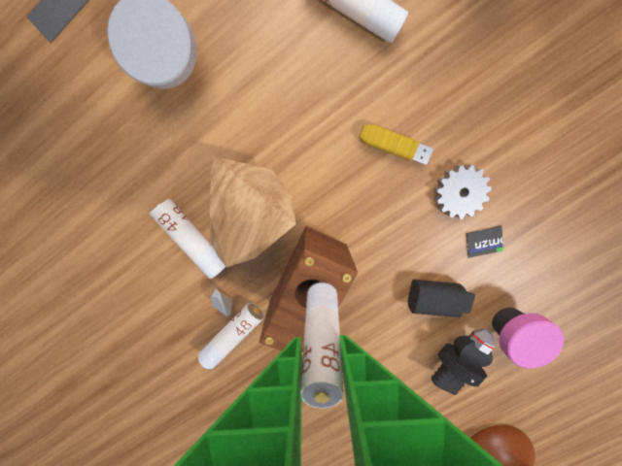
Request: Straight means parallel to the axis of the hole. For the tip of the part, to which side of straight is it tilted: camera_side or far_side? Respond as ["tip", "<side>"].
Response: ["tip", "camera_side"]
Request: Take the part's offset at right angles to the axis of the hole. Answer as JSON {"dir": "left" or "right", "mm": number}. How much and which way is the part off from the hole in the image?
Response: {"dir": "right", "mm": 6.8}
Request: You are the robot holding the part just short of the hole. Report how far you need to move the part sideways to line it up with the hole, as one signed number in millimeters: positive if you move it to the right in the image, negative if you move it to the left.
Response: -6.8 mm
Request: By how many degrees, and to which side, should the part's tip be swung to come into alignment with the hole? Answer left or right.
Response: 3 degrees, left
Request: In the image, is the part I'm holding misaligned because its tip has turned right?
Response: Yes
